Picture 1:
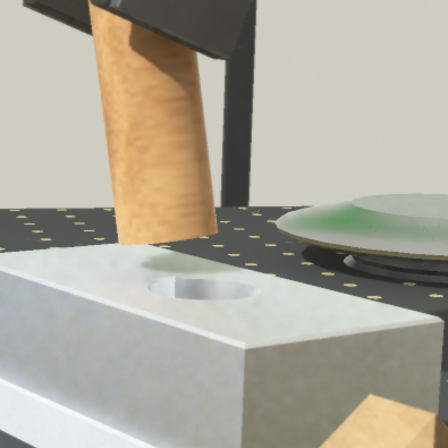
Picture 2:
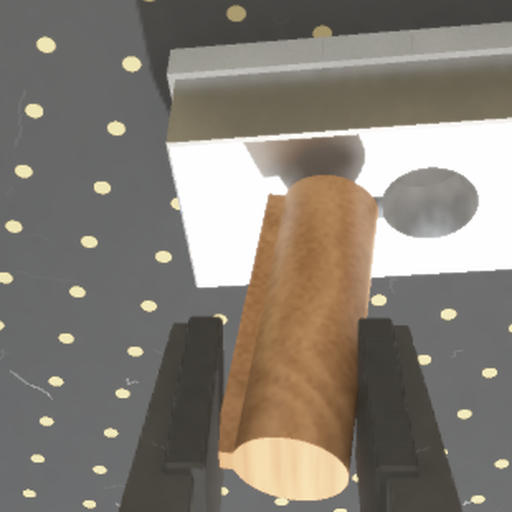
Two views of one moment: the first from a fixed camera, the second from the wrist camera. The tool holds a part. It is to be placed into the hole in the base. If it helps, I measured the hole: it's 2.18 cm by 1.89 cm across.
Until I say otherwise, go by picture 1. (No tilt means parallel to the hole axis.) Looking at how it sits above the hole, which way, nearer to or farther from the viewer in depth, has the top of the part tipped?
Away from the viewer
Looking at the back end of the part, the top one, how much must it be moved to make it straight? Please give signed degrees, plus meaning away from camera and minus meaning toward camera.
-4.7°
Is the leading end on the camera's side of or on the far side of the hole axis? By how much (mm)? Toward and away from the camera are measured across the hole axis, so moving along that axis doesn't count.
Far side, 18.7 mm
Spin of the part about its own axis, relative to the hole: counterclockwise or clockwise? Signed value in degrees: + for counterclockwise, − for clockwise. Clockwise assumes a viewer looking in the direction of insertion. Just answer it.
-5.5
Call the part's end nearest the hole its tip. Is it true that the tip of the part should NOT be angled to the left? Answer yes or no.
no
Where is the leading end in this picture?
[168, 238]
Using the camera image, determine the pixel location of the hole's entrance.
[203, 289]
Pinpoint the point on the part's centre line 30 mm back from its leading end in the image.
[148, 70]
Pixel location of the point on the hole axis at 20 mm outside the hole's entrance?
[207, 170]
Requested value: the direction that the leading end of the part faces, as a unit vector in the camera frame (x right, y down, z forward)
[0.12, 0.98, 0.12]
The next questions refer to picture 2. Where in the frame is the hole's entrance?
[429, 203]
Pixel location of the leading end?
[330, 208]
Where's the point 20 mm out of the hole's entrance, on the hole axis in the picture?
[441, 281]
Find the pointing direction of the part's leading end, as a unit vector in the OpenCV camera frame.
[0.17, -0.65, 0.74]
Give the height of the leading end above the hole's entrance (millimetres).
5.6 mm
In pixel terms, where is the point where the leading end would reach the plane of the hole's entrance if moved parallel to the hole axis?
[329, 188]
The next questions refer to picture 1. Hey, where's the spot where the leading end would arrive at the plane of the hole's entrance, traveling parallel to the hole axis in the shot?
[167, 269]
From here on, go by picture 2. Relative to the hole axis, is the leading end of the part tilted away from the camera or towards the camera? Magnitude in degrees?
Towards, 3.9°
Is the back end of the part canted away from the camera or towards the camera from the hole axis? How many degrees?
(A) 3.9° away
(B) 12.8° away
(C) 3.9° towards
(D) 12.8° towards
A
